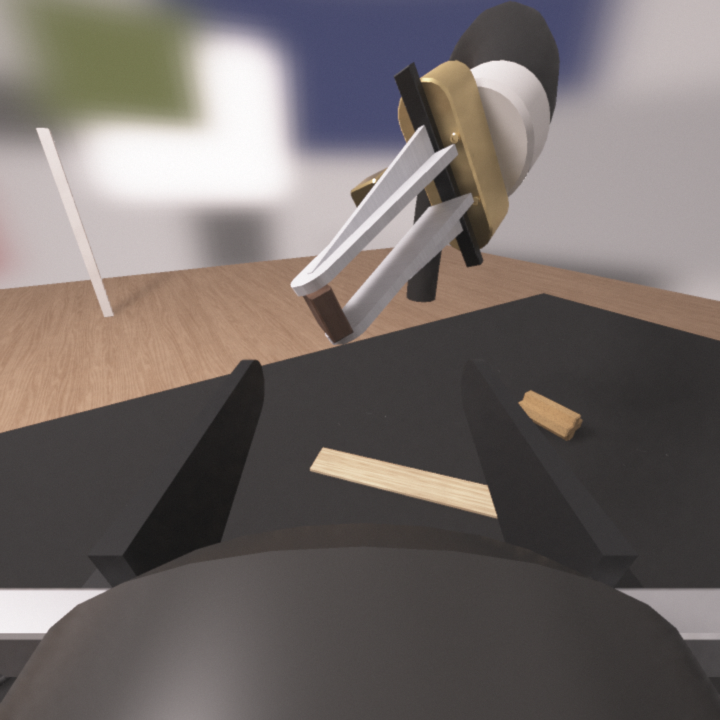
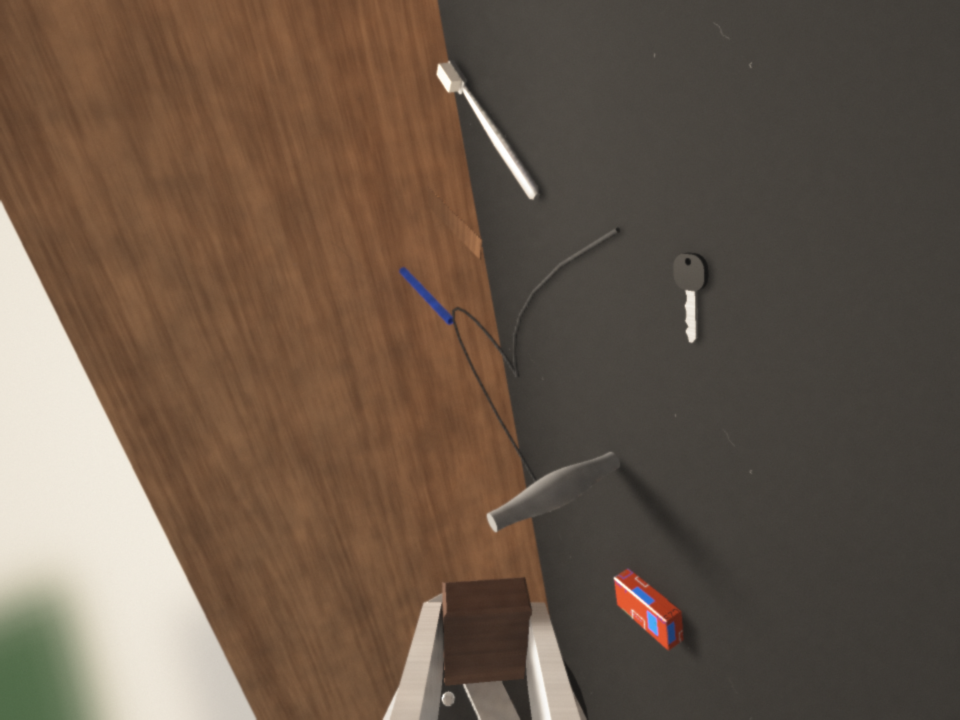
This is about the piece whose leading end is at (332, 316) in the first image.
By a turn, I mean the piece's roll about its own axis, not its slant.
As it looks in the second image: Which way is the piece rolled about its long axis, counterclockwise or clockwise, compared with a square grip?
counterclockwise
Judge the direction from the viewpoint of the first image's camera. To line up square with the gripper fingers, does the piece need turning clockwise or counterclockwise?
counterclockwise
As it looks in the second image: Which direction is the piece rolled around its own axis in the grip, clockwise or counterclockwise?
counterclockwise
